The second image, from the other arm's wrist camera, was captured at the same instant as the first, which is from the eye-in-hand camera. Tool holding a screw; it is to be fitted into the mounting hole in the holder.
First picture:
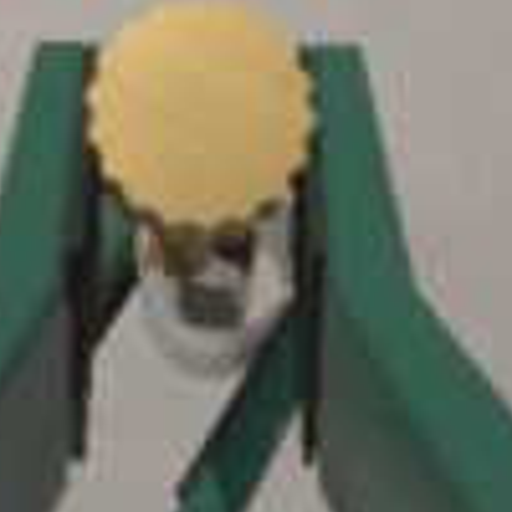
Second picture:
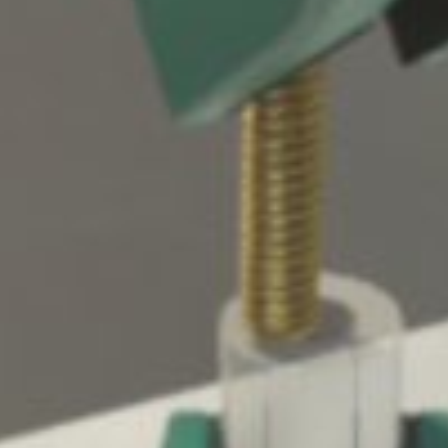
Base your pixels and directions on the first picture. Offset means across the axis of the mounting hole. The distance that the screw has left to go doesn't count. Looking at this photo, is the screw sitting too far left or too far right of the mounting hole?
It's sitting too far left.
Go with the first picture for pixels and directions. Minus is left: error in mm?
-4 mm
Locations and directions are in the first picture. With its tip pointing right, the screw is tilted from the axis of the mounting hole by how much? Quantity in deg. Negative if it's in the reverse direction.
-2
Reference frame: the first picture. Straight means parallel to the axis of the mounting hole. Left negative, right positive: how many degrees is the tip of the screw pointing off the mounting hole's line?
-2°
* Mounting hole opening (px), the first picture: (216, 242)
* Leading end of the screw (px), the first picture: (179, 243)
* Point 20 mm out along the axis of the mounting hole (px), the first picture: (218, 200)
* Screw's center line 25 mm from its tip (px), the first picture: (187, 192)
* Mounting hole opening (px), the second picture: (311, 320)
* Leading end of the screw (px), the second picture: (278, 321)
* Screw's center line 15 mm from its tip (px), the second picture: (282, 184)
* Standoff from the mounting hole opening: 2 mm
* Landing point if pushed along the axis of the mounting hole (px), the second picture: (279, 335)
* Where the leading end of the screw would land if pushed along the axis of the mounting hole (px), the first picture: (179, 246)
